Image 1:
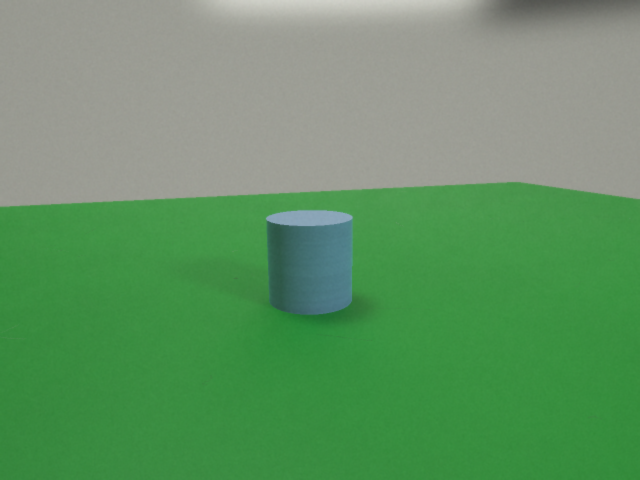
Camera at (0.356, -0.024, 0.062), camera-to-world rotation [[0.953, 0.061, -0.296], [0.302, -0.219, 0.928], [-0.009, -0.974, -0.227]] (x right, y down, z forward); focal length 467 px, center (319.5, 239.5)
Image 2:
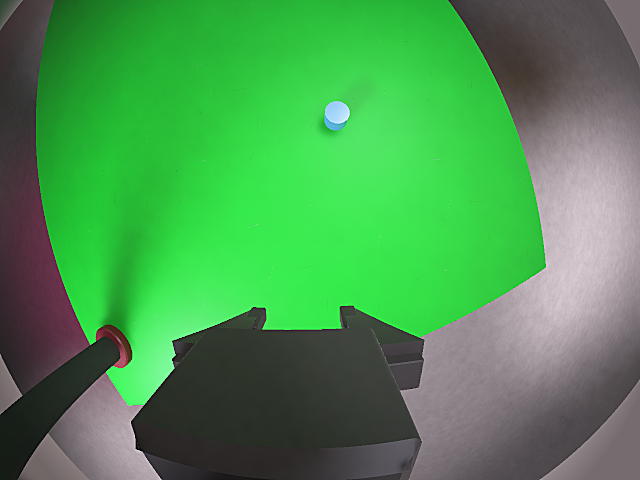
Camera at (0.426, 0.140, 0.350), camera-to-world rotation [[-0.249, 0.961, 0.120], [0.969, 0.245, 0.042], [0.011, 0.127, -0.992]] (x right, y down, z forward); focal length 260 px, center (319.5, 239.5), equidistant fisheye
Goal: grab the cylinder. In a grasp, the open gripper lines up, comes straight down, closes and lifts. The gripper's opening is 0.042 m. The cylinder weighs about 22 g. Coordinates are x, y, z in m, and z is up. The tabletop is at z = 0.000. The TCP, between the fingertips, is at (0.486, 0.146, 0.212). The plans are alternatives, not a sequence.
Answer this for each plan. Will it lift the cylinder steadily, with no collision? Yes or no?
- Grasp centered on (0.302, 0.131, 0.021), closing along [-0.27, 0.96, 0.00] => Yes
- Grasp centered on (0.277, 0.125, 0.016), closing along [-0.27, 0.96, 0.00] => No
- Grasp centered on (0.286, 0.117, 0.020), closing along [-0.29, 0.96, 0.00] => No
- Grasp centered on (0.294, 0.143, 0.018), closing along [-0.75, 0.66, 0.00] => No
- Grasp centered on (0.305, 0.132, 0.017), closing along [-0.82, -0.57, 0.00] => Yes
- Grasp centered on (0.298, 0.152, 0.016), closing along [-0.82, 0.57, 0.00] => No
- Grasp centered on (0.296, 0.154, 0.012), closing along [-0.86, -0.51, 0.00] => No
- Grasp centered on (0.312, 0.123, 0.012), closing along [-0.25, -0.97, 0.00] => No
